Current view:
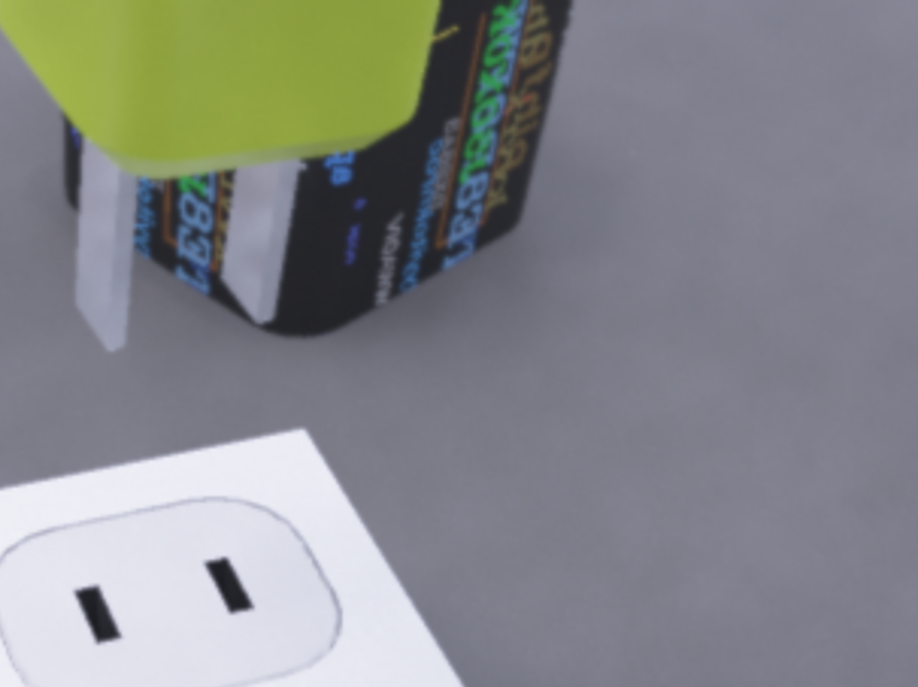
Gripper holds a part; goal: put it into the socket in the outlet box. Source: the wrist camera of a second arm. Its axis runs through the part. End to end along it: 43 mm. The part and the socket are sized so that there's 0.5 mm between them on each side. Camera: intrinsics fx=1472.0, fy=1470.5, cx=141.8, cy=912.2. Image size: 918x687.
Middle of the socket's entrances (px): [163, 599]
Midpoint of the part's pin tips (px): [174, 315]
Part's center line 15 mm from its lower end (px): [195, 120]
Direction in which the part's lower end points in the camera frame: [-0.08, 0.58, 0.81]
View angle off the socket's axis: 47°
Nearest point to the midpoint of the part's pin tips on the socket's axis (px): [175, 347]
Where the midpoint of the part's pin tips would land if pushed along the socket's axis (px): [162, 567]
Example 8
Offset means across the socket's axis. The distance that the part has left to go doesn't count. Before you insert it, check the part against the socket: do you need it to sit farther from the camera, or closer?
Closer
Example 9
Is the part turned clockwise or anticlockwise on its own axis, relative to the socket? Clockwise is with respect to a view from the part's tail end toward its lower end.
Anticlockwise
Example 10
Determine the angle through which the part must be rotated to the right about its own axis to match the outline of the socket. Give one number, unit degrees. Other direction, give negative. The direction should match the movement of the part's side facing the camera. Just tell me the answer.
-5
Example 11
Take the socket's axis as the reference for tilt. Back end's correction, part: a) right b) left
b
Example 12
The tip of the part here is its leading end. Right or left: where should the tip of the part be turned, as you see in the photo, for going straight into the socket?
right
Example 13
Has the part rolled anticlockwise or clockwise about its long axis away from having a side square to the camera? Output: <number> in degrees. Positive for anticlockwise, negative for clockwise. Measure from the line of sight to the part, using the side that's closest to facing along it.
28
